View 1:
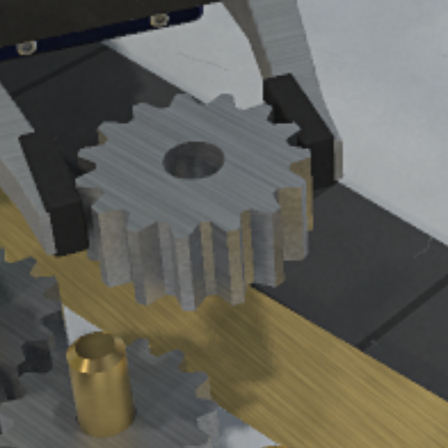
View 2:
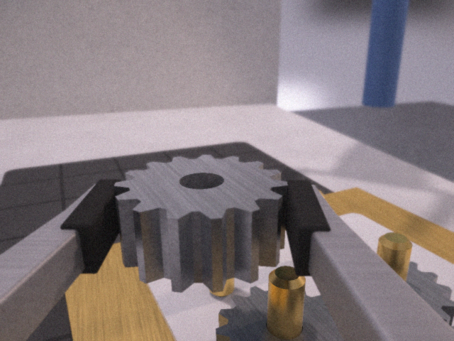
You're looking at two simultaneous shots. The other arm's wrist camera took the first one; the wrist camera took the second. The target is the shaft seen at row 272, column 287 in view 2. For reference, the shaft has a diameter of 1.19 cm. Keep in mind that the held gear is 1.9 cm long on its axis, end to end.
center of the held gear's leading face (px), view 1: (200, 232)
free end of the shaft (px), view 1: (95, 345)
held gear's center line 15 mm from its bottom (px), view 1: (195, 176)
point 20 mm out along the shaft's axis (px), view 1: (83, 273)
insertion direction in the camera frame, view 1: [-0.03, 0.79, 0.61]
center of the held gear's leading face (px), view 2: (203, 242)
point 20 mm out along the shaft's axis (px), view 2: (290, 216)
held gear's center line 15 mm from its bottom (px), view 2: (202, 194)
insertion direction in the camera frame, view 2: [0.00, 0.94, 0.33]
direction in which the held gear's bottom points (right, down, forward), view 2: [0.01, 0.94, 0.33]
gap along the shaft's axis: 16 mm
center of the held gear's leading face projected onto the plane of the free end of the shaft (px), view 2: (204, 287)
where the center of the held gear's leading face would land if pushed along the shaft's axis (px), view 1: (205, 287)
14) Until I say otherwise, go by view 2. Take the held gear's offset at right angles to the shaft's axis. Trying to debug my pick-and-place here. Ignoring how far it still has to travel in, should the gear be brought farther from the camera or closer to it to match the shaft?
Farther
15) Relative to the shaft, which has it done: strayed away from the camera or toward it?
toward
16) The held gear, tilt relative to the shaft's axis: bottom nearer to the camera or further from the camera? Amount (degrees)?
nearer, 0.1°
